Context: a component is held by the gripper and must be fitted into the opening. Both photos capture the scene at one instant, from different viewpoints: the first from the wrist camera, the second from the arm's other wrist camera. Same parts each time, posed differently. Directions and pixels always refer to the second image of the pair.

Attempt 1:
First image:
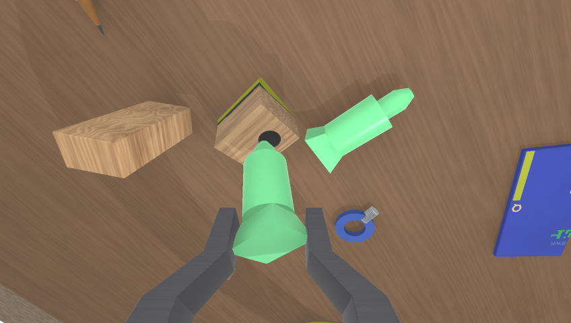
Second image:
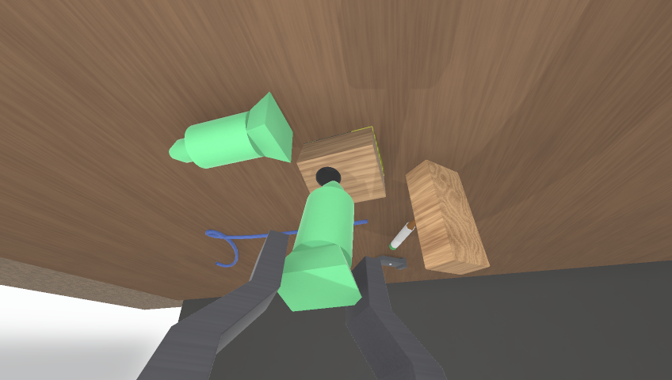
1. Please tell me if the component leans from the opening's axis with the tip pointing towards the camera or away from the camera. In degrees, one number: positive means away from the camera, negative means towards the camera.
0
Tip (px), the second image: [333, 185]

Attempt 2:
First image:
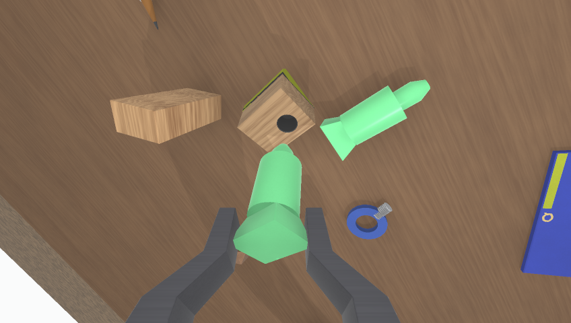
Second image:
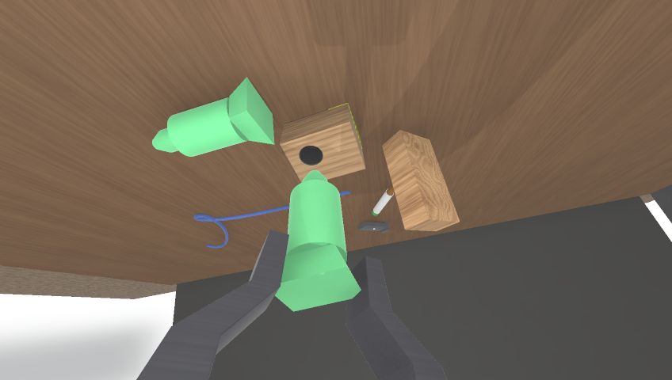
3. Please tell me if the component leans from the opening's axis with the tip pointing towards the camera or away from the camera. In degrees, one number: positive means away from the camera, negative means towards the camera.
-1
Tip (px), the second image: [314, 174]

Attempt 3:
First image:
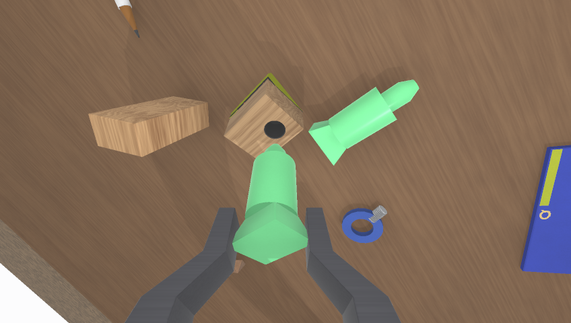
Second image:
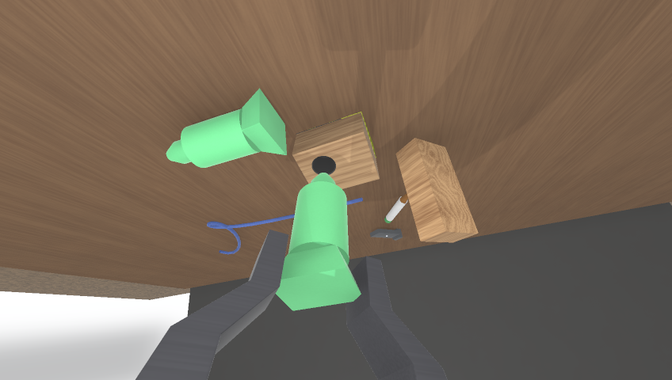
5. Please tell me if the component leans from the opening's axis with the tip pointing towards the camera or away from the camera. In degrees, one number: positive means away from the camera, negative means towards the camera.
0
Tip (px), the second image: [323, 177]

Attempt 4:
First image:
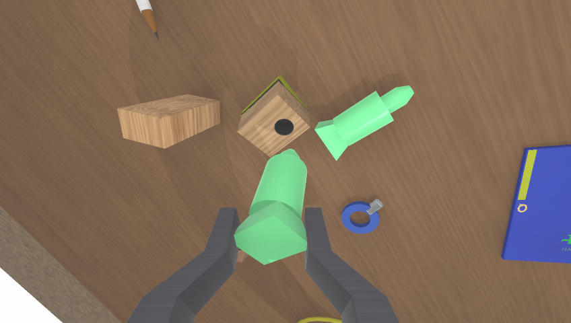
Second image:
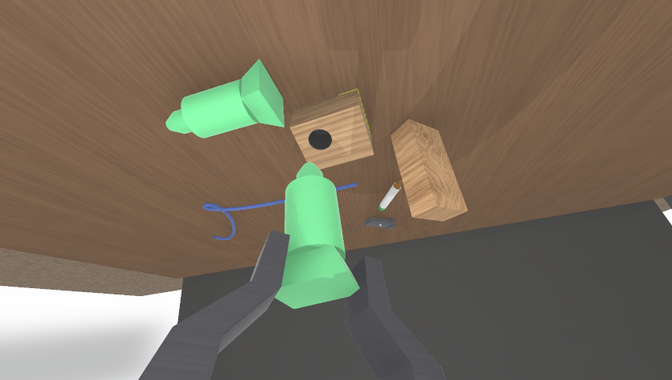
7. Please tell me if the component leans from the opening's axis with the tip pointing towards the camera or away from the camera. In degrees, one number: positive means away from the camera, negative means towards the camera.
-6
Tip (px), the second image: [309, 166]

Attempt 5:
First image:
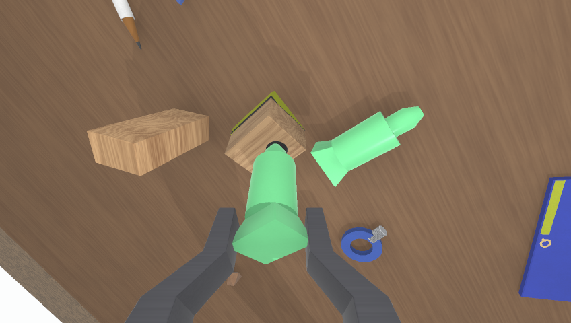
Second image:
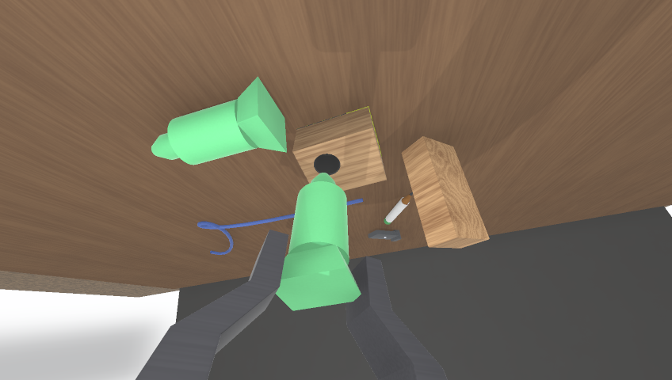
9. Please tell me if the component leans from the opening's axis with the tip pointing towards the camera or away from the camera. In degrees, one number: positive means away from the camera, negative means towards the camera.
0
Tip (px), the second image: [323, 177]
